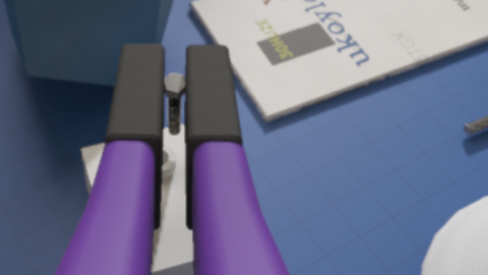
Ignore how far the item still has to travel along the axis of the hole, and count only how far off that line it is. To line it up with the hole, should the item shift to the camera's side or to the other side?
the camera's side
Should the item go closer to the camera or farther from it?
Closer
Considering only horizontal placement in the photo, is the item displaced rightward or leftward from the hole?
It's displaced rightward.
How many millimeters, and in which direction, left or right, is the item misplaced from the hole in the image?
3 mm, right
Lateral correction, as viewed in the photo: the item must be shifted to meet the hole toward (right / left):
Left
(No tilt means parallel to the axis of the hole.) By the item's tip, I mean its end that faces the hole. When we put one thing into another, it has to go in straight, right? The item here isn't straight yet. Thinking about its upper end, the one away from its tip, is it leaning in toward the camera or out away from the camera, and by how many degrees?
In toward the camera, 10 degrees.
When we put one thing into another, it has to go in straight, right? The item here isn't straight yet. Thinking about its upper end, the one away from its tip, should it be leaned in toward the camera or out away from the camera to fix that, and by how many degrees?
Out away from the camera, 10 degrees.
